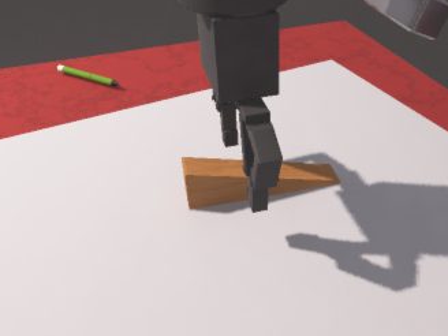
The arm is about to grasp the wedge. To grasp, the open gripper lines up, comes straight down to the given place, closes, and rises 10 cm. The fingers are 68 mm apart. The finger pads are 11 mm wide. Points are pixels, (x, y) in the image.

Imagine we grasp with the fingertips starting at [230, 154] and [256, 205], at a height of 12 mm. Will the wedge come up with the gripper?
Yes.
